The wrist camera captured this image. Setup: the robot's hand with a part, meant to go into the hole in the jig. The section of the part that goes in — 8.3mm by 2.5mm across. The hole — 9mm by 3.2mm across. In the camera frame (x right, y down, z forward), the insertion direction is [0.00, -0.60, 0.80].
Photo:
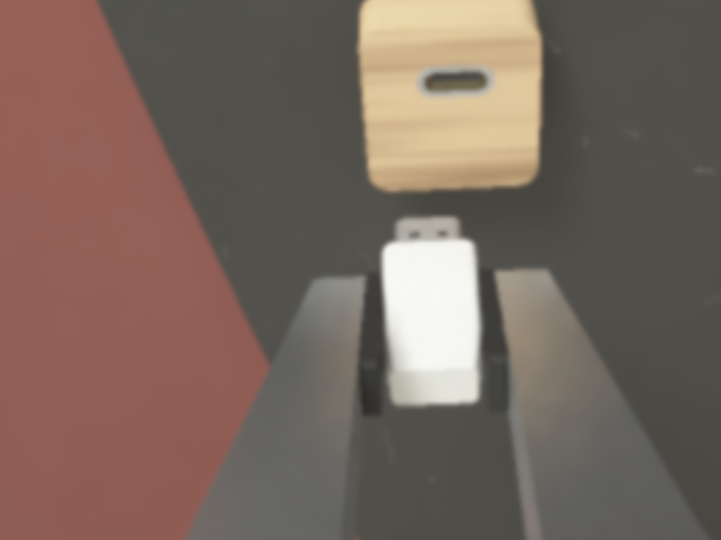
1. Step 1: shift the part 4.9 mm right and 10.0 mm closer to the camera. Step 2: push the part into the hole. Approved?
Yes. It's already straight, so go ahead.

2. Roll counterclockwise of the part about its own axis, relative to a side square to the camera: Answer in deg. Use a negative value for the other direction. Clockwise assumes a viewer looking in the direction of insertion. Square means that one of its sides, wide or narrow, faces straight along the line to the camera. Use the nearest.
0

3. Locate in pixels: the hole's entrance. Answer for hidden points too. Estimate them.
(455, 81)

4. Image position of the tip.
(428, 224)

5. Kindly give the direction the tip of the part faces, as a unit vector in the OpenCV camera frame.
[0.00, -0.60, 0.80]

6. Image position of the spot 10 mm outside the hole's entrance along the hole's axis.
(459, 123)

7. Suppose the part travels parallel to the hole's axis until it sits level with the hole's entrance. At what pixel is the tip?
(424, 142)
